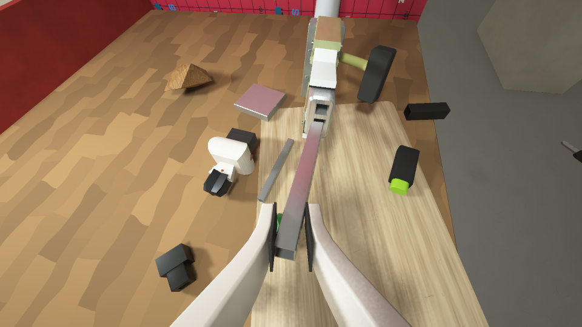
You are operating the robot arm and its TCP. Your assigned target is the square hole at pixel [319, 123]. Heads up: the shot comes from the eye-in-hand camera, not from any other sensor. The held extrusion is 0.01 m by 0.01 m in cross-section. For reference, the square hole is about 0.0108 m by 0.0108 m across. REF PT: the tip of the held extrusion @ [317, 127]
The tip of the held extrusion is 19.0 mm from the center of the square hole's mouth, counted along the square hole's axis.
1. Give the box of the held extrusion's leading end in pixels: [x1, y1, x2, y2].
[310, 121, 323, 133]

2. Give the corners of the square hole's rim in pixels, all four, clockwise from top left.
[314, 118], [326, 119], [323, 129], [312, 127]

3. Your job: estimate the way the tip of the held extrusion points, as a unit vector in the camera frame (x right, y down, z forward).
[0.22, -0.63, 0.74]

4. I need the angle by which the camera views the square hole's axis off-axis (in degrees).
38.7

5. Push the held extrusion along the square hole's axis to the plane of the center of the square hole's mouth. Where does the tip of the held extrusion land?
[318, 113]

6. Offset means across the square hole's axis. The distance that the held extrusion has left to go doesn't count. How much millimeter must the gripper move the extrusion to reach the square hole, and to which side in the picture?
1 mm to the right

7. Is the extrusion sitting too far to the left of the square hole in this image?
Yes

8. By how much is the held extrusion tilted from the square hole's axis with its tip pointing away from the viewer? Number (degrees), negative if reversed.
9.6

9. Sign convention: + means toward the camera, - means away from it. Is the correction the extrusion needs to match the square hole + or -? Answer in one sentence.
The correction is -.

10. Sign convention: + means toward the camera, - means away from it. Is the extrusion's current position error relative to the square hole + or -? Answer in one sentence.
The error is +.

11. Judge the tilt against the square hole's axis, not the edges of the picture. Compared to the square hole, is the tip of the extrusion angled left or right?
Right.

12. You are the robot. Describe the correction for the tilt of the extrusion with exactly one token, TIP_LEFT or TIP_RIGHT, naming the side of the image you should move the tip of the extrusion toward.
TIP_LEFT

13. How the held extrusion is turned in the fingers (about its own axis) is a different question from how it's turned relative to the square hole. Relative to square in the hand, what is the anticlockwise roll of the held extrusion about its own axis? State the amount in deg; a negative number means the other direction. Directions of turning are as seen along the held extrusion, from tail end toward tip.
-0.6

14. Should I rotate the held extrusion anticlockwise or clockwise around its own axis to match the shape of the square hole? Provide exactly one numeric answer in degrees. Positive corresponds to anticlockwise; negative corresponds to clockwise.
-4.4

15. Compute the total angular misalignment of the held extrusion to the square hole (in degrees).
10.7
